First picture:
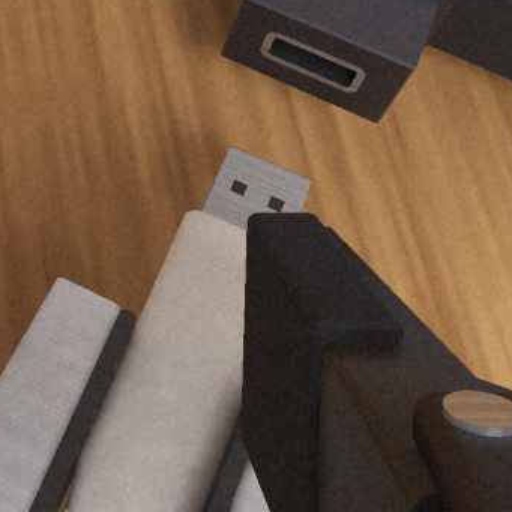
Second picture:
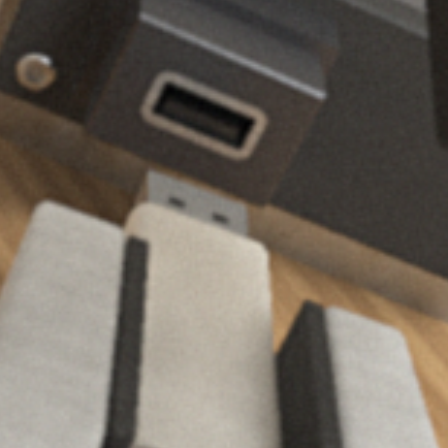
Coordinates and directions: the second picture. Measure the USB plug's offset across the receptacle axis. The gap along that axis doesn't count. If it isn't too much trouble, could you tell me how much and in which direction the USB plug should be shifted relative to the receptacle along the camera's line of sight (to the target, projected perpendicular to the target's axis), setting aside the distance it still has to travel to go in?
3.6 mm toward the camera

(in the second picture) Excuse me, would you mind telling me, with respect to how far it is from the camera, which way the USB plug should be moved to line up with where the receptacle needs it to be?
Nearer the camera

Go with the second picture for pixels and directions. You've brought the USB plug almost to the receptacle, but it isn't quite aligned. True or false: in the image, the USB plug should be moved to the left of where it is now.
False
